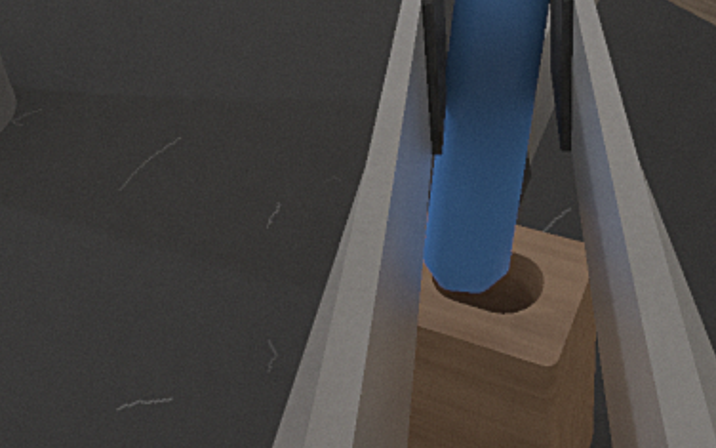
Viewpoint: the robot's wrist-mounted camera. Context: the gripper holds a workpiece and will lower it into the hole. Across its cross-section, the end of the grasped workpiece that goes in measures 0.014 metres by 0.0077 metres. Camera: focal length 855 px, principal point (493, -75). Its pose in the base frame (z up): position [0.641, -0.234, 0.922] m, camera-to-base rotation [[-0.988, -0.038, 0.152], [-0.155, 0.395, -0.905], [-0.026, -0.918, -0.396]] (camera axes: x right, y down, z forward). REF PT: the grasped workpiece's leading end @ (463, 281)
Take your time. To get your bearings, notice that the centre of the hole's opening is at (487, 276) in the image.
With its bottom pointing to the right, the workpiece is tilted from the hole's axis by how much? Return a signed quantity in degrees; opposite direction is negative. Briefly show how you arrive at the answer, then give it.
Bottom at (463, 281)
30 mm back along its center line: (486, 116)
If it were straight, that would be at (455, 129)
The difference has a component of 31.6 px to the right
At about 6.64 px/mm, that's 31.6 / 6.64 = 4.8 mm
Its back end leans asin(4.8 / 30) = 9° that way, so its bottom points to the left
So: -9
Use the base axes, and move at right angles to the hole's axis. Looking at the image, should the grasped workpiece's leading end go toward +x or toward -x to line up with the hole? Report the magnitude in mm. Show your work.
Move to the right ≈ 4.1 mm, along [-0.98, -0.21, 0.00]
Move further from the camera ≈ 7.3 mm, along [0.21, -0.98, 0.00]
x: 4.1 × -0.98 + 7.3 × 0.21 = -2.5 mm
So: 2.5 mm -x
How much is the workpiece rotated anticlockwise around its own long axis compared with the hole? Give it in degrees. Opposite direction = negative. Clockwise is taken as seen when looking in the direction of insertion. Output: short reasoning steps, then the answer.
Across its bottom, its midline runs from (437, 279) to (488, 284)
Matched to the hole, that would run from (440, 273) to (486, 290)
So it's rolled about 22° anticlockwise
So: 22
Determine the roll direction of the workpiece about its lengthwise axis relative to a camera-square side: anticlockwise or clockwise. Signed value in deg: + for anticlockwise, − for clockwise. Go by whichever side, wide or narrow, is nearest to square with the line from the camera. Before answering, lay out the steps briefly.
Across its bottom, its midline runs from (437, 279) to (488, 284)
Square to the camera, that would run from (437, 277) to (488, 285)
So it's rolled about 4° anticlockwise
So: 4
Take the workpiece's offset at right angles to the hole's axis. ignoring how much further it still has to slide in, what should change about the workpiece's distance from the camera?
make it farther
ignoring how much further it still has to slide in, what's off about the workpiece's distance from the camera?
it's too close
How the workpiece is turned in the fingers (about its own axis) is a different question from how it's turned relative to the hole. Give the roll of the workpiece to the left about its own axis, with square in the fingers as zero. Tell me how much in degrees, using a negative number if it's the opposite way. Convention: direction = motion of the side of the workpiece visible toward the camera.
-1
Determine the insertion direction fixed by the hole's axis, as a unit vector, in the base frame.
[0.00, 0.00, -1.00]
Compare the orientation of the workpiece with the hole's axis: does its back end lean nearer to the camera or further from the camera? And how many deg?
7 degrees further
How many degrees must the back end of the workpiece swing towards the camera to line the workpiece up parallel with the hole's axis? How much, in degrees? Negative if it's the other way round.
7
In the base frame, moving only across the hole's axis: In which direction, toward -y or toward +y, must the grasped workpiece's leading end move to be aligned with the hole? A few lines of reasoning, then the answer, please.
Move to the right ≈ 4.1 mm, along [-0.98, -0.21, 0.00]
Move further from the camera ≈ 7.3 mm, along [0.21, -0.98, 0.00]
y: 4.1 × -0.21 + 7.3 × -0.98 = -8.0 mm
So: -y
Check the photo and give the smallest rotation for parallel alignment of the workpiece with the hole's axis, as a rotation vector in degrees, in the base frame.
[-9, 7, 0]
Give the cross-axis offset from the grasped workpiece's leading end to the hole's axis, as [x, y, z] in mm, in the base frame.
[-2.5, -8.0, 0.0]
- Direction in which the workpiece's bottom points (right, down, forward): [-0.13, 0.95, 0.27]
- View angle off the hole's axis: 44 degrees
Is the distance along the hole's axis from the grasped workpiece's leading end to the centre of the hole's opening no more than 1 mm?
No
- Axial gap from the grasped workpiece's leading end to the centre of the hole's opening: 6.7 mm
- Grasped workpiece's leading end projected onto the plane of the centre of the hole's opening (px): (464, 312)
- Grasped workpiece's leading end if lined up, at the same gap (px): (486, 247)
